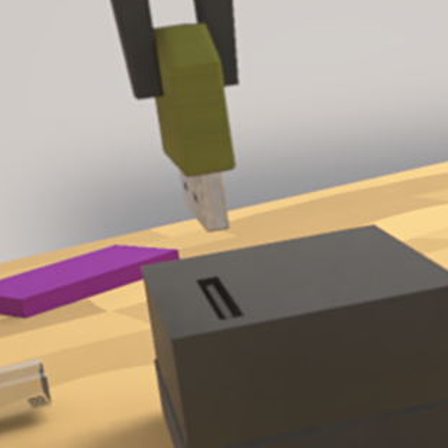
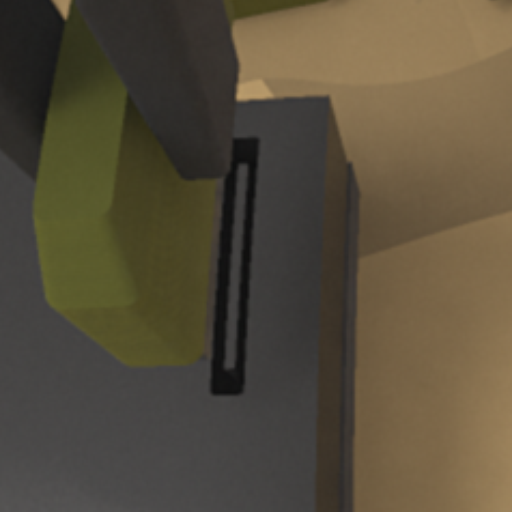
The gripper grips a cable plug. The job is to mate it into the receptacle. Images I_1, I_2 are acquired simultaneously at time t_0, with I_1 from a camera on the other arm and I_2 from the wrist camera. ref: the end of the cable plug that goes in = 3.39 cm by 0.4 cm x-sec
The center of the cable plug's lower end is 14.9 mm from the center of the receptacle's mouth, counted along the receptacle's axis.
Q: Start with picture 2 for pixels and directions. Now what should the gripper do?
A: It's lined up and straight, so guide it straight in.
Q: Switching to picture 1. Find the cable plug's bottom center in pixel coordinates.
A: [205, 215]
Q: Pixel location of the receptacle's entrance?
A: [218, 296]
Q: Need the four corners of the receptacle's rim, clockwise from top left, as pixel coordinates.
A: [195, 280], [217, 276], [244, 315], [219, 320]
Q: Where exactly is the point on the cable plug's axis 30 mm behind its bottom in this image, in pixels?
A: [179, 47]
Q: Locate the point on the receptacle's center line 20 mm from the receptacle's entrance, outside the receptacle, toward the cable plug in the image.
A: [201, 187]
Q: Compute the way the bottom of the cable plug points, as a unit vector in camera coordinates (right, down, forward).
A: [0.13, 0.98, 0.16]
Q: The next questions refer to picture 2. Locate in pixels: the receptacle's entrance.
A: [234, 259]
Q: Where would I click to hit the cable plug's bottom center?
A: [203, 211]
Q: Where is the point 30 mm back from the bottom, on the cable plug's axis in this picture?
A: [112, 66]
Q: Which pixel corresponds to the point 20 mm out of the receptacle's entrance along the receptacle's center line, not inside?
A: [190, 191]
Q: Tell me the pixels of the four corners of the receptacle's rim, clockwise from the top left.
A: [227, 138], [260, 136], [244, 395], [209, 395]
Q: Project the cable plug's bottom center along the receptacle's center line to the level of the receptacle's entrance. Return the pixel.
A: [234, 260]
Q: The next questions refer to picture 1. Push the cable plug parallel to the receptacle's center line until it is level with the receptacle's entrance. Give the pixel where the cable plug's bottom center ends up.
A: [218, 296]
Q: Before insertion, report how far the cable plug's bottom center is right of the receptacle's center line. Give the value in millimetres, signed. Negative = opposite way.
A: -0.1
